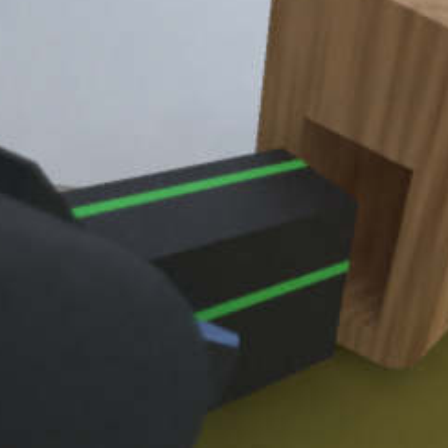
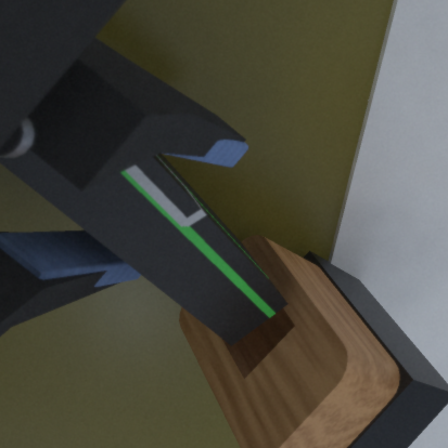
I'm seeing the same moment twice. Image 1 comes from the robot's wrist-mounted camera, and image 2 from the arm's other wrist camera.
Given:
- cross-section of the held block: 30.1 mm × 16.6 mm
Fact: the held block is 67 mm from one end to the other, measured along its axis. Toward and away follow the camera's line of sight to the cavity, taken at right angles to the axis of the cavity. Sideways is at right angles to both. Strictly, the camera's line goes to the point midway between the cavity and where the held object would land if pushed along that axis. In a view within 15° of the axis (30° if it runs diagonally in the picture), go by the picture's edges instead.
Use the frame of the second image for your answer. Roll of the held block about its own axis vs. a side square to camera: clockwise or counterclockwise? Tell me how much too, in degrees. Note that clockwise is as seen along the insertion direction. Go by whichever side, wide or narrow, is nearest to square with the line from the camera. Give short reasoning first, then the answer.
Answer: Across its tip, its midline runs from x=209, y=310 to x=263, y=271
Square to the camera, that would run from x=211, y=312 to x=262, y=269
So it's rolled about 7° clockwise
Answer: 7° clockwise

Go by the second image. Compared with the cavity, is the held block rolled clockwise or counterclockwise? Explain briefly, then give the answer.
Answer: Across its tip, its midline runs from x=209, y=310 to x=263, y=271
Matched to the cavity, that would run from x=208, y=309 to x=264, y=272
So it's rolled about 2° counterclockwise
Answer: counterclockwise

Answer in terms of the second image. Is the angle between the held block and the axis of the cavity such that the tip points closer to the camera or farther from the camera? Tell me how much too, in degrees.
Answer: 7° farther

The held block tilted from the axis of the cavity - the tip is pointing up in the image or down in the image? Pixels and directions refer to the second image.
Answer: down

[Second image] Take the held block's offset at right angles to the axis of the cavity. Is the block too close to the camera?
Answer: No.

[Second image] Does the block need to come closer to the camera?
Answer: Yes.

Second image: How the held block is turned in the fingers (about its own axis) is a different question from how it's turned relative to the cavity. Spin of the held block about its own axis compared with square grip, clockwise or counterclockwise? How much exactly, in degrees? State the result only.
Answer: 2° counterclockwise

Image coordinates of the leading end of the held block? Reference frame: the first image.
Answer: x=309, y=256

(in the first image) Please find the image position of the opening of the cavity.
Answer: x=342, y=231

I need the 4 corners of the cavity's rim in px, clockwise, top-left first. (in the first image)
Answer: x=304, y=116, x=413, y=170, x=376, y=332, x=280, y=285

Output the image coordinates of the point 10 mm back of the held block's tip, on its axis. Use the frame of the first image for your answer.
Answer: x=256, y=274

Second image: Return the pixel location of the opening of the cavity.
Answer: x=245, y=313

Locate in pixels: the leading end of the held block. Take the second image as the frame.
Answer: x=237, y=290

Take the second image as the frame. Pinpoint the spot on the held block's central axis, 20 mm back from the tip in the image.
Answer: x=192, y=248

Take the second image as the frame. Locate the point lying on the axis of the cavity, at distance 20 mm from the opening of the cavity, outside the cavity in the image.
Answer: x=182, y=290

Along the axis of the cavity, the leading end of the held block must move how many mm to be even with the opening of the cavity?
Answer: 3.5 mm

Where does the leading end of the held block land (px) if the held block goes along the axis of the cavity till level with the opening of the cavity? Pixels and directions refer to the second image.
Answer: x=246, y=294

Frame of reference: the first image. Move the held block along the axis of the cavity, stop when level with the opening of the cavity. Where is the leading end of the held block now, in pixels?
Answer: x=321, y=248
